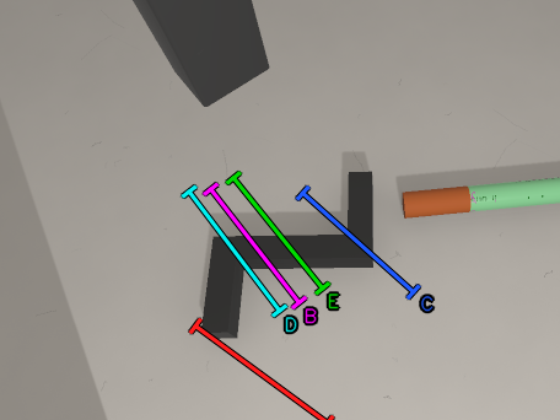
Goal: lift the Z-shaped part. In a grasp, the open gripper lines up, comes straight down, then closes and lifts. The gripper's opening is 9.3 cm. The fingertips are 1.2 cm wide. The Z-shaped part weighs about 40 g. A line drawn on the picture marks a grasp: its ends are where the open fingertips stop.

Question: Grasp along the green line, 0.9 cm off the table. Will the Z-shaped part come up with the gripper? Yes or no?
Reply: Yes
